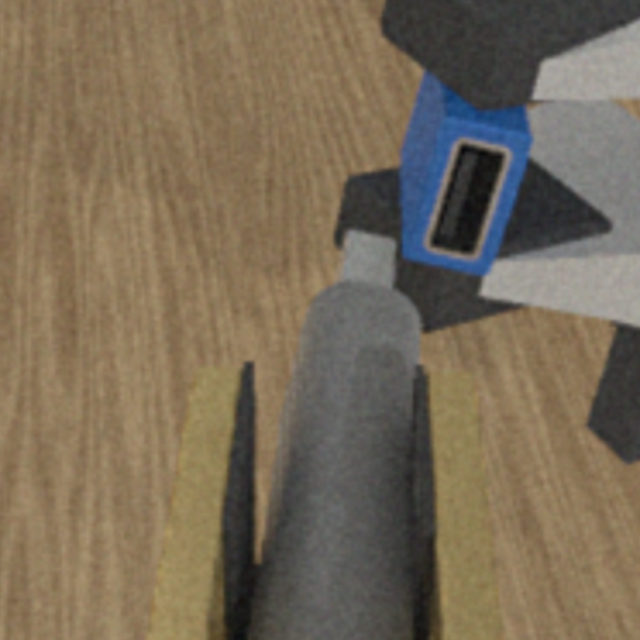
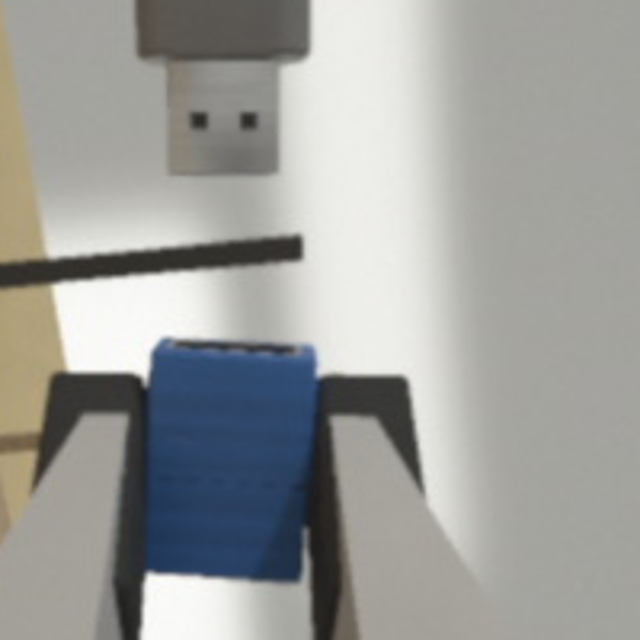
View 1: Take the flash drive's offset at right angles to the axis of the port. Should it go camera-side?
No.

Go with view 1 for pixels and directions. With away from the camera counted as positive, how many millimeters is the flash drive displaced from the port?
-1 mm

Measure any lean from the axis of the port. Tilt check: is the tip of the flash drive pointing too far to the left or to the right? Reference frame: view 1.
right

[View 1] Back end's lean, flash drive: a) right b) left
b

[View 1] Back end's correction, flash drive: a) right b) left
a

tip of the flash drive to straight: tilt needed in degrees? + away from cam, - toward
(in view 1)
+2.9°

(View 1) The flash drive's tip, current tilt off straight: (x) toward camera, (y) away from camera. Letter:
x

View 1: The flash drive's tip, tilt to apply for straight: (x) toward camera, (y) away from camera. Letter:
y

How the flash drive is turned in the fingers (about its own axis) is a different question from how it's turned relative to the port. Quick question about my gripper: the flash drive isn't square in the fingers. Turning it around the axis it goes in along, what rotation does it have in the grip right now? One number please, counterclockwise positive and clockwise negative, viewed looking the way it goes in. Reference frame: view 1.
-11.7°

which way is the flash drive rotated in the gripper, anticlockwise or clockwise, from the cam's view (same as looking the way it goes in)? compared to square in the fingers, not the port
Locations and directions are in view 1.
clockwise

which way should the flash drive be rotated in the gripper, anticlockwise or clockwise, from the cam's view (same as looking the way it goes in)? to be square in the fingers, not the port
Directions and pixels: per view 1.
anticlockwise

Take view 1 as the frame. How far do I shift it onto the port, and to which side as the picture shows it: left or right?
11 mm to the right

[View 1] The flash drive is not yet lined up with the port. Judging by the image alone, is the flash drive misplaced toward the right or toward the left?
Toward the left

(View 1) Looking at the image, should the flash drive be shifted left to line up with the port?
No
